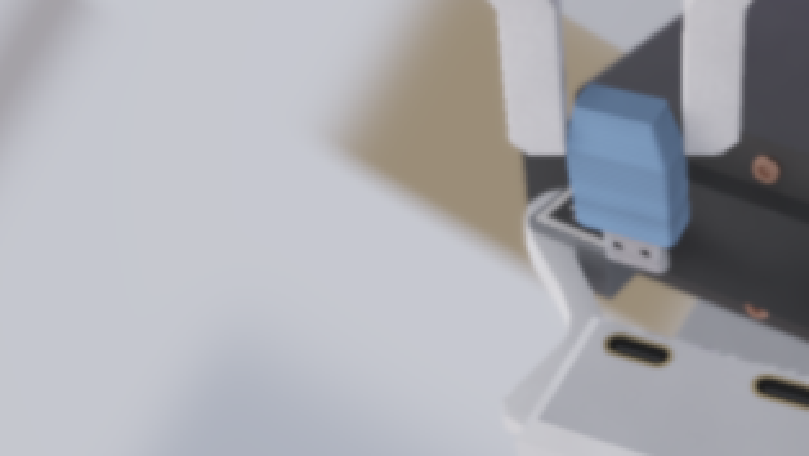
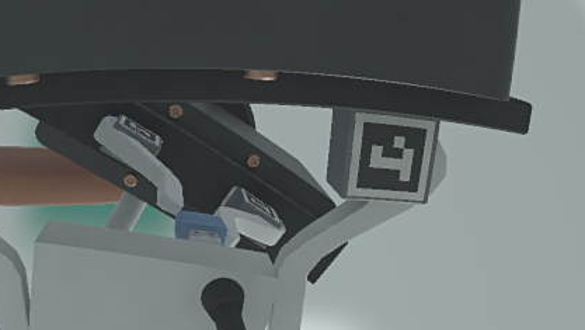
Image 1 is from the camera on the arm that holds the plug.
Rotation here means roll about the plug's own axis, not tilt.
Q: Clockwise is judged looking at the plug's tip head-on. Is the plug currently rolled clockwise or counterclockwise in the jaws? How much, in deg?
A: Counterclockwise, 24°

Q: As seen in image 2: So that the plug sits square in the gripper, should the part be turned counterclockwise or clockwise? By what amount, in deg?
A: Clockwise, 24°

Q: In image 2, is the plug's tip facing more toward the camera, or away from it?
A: Toward

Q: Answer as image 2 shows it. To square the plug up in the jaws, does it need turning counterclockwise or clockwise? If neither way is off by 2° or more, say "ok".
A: Clockwise

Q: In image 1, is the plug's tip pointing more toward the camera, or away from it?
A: Away

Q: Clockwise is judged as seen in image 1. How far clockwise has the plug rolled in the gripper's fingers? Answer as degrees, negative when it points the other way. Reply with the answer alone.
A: 24
